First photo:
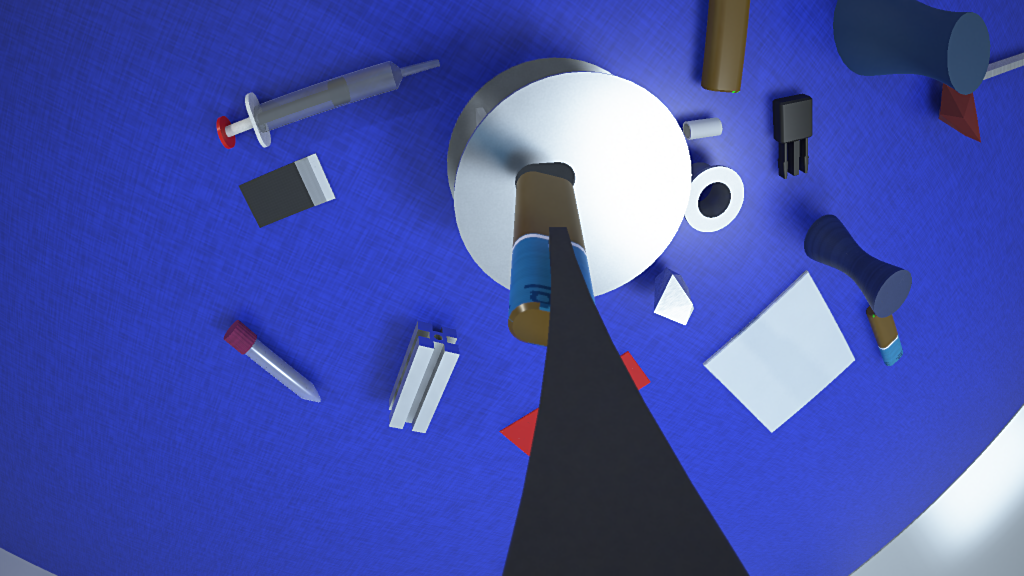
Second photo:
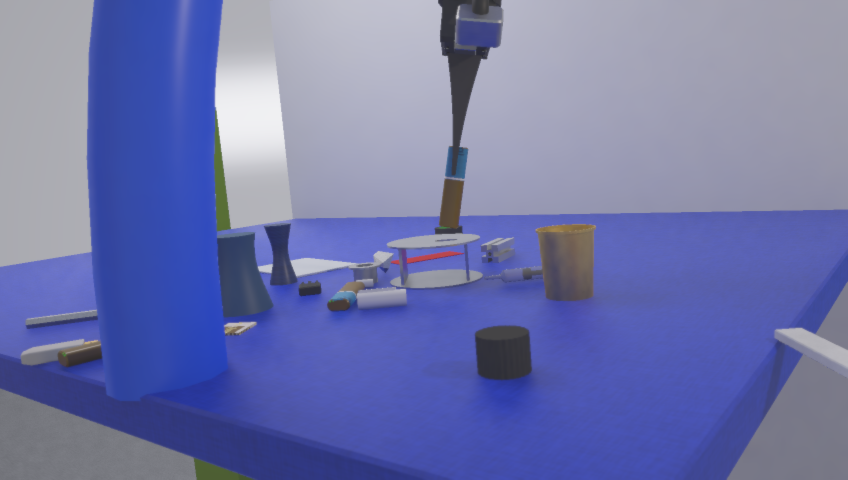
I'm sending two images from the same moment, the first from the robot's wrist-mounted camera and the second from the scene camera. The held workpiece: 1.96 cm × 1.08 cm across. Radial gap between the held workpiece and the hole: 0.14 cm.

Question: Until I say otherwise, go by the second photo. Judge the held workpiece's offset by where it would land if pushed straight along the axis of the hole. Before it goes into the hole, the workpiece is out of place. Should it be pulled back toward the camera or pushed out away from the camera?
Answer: Pushed out
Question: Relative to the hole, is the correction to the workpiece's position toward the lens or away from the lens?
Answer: Away from the lens
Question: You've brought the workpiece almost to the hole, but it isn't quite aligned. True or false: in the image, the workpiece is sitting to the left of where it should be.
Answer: False
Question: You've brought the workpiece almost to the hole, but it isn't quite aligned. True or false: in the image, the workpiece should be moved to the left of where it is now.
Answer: True
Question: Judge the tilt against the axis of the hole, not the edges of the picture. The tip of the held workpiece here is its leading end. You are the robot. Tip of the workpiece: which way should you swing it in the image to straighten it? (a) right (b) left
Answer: a
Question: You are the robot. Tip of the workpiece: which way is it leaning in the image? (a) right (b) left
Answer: b
